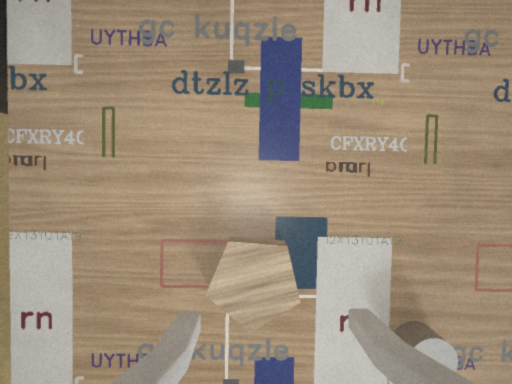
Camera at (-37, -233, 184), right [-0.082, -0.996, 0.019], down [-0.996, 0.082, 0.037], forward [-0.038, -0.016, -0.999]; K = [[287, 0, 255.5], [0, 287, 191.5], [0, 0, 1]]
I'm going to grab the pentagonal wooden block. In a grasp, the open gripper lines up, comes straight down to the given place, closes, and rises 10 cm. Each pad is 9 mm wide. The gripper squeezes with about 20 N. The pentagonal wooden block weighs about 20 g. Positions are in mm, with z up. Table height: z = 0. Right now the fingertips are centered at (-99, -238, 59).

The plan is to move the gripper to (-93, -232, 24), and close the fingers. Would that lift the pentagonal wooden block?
No

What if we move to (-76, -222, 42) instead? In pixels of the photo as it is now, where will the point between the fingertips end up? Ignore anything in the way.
(235, 261)

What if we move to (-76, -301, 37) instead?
(386, 245)

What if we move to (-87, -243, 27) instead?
(276, 269)
